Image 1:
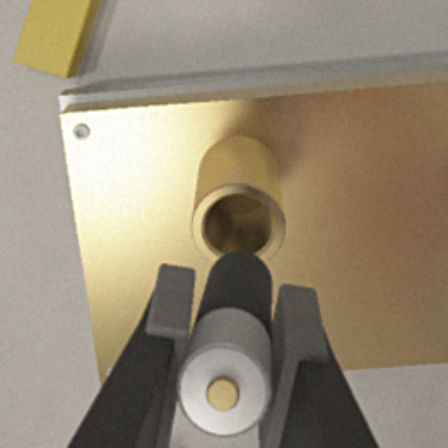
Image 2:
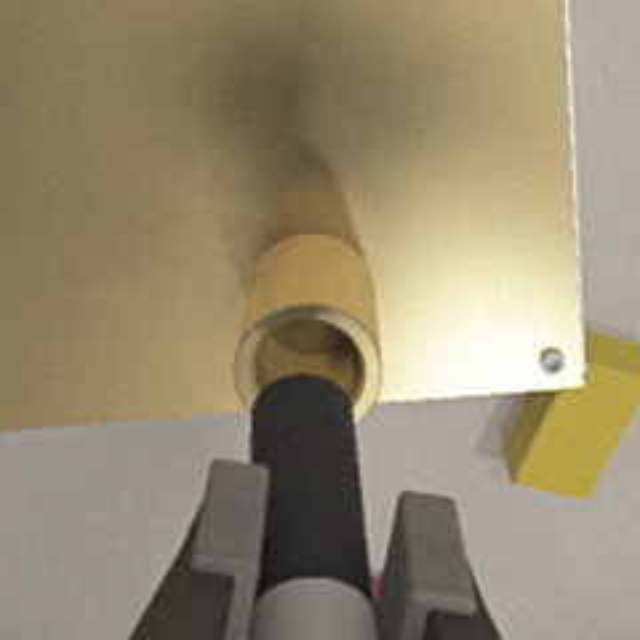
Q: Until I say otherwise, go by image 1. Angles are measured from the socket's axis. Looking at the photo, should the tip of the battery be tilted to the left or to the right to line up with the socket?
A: To the left.
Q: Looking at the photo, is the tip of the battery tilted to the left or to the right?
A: To the right.
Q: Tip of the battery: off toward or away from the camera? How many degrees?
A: Away, 13°
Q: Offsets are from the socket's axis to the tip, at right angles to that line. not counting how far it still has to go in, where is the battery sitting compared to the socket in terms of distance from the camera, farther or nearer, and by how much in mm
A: farther, 3.2 mm
